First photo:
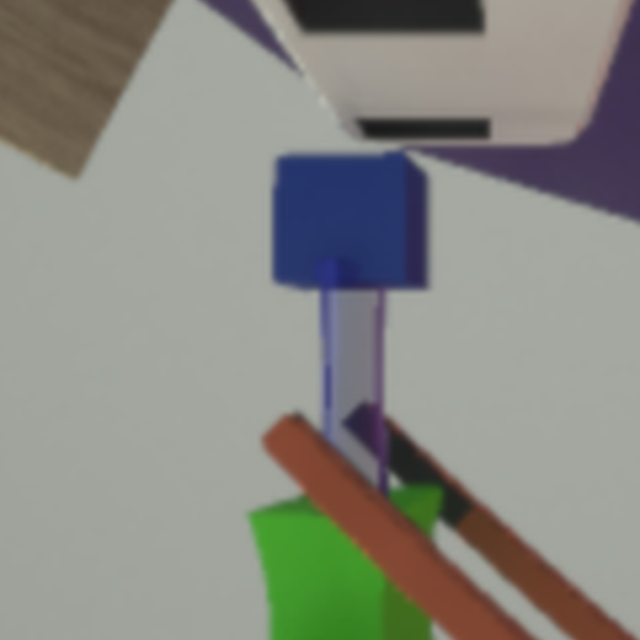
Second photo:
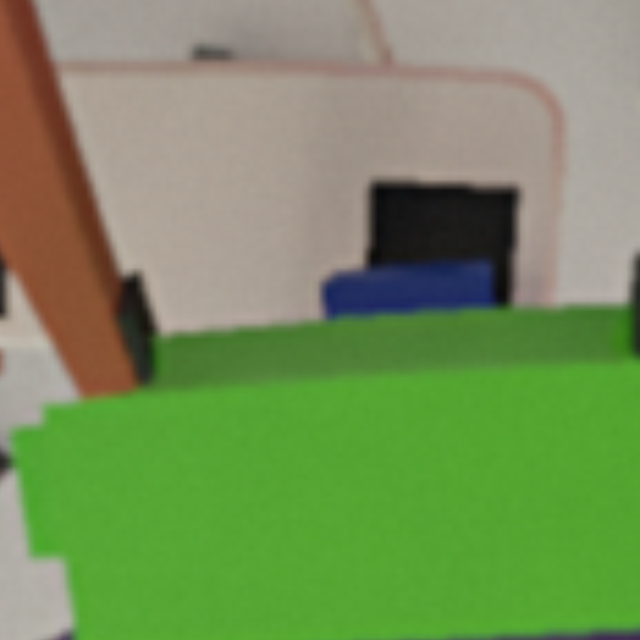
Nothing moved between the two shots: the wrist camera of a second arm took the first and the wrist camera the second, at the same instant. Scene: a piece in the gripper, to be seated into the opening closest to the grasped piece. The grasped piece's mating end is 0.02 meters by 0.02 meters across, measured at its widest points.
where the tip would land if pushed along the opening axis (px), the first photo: (355, 126)
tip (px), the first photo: (354, 163)
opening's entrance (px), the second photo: (440, 256)
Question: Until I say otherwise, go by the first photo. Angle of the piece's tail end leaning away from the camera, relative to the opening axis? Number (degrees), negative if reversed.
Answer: -1
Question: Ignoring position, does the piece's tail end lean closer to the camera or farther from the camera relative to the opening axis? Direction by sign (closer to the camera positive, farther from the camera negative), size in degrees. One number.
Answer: +1
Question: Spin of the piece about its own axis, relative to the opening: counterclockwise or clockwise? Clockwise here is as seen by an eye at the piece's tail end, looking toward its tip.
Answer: counterclockwise
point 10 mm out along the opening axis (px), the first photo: (424, 194)
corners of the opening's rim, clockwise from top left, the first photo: (352, 117), (489, 117), (490, 140), (366, 140)
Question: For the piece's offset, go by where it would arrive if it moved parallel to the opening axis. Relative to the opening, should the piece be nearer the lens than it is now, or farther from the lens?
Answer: Farther
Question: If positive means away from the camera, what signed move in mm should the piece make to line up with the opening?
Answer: +1.6 mm
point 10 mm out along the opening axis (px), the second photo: (440, 264)
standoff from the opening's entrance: 5.7 mm
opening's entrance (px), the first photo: (424, 129)
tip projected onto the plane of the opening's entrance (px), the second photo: (417, 332)
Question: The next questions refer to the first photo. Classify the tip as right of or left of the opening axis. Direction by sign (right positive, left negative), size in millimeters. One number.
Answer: -10.7
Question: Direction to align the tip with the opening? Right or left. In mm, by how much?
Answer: 10.7 mm right
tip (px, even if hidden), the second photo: (416, 339)
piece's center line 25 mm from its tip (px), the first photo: (354, 328)
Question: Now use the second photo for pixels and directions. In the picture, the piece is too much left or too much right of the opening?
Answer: Too much left
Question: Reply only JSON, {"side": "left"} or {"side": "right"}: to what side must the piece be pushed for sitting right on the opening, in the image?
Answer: {"side": "right"}
